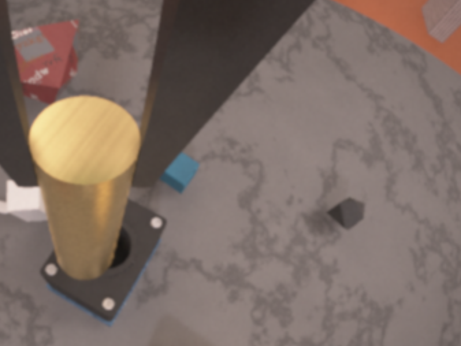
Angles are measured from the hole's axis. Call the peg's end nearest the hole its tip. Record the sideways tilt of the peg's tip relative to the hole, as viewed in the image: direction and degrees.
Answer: Left, 3.1°
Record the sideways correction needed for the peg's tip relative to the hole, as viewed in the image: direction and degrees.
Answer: Right, 3.1°
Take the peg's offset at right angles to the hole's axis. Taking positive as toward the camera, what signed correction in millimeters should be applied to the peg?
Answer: -9 mm
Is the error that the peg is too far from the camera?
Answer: No
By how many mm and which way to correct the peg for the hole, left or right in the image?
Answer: 11 mm right
